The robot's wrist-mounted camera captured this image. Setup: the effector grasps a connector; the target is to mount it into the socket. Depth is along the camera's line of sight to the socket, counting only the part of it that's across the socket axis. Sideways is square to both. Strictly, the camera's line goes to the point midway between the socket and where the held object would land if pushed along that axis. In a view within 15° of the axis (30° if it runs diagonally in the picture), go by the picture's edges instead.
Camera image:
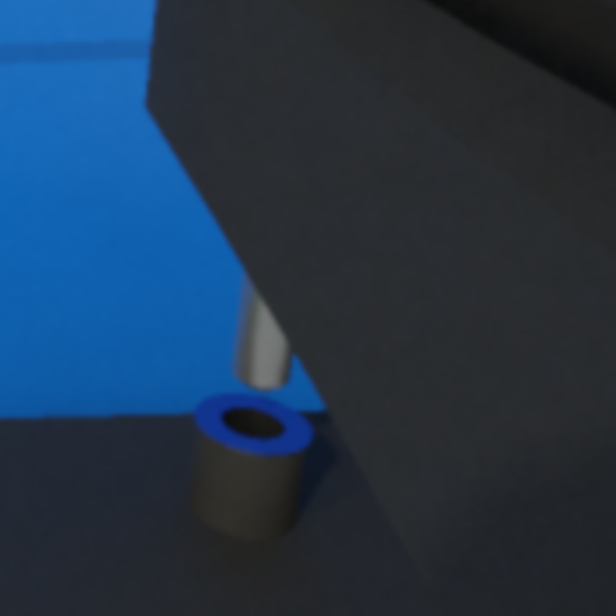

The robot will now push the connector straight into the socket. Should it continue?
Yes. It's lined up and straight, so guide it straight in.
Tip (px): (259, 380)
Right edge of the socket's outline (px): (285, 430)
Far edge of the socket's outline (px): (254, 408)
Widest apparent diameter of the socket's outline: 66 px
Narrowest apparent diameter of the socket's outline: 31 px
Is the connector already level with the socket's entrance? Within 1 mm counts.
No
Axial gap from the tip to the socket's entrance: 3.7 mm
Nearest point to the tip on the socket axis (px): (258, 379)
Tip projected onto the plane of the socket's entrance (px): (253, 424)
